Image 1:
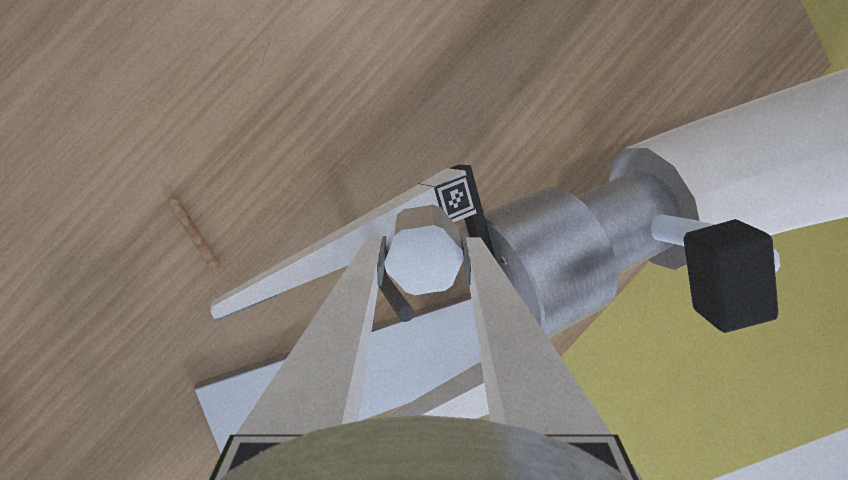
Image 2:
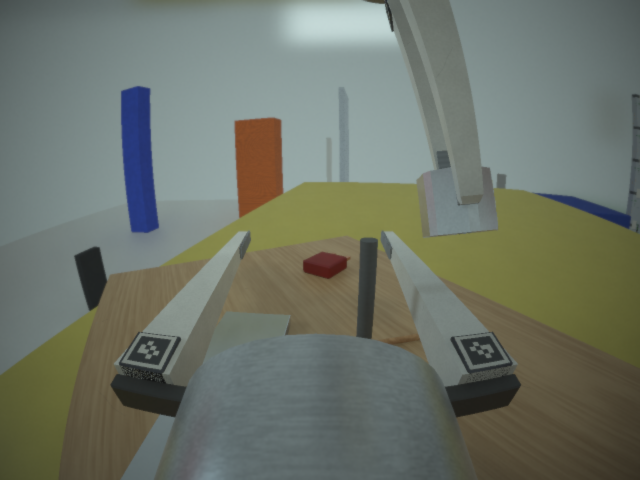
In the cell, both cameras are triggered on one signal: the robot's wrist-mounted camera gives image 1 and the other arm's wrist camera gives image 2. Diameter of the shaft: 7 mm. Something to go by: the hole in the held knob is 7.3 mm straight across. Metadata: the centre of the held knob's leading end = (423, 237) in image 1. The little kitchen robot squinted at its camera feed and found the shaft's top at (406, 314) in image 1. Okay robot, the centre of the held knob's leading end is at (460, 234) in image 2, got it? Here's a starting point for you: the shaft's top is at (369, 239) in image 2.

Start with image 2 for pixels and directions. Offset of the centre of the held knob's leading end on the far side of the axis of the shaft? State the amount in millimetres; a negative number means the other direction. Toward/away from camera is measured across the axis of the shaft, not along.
-4.6

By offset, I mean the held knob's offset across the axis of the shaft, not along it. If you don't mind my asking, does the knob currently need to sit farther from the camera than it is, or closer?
farther

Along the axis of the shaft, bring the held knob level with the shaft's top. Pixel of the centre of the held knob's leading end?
(458, 250)

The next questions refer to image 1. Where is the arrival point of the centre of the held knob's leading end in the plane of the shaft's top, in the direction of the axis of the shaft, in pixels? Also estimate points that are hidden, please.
(419, 233)

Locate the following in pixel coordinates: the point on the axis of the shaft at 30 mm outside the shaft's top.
(427, 344)

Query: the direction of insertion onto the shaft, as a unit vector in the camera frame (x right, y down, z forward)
[-0.29, -0.24, 0.93]

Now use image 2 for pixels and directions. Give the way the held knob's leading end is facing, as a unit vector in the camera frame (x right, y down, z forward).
[0.08, 1.00, -0.05]

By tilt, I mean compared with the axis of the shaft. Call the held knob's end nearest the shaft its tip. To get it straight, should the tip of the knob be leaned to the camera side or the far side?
Lean it 17° to the far side.

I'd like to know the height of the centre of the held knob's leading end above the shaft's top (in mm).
6.1

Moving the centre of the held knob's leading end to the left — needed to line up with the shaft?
yes

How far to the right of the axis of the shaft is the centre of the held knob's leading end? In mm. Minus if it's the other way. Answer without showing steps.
34.2

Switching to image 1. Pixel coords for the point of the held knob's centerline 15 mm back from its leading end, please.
(423, 253)

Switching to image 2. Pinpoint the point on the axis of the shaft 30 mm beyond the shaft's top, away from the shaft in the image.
(370, 161)

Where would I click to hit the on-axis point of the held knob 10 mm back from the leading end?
(457, 206)

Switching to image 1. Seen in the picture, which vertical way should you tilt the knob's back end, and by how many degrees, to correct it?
Up, 9°

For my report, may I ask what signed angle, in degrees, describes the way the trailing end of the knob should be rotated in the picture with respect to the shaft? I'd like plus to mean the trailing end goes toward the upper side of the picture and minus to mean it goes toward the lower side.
+9°
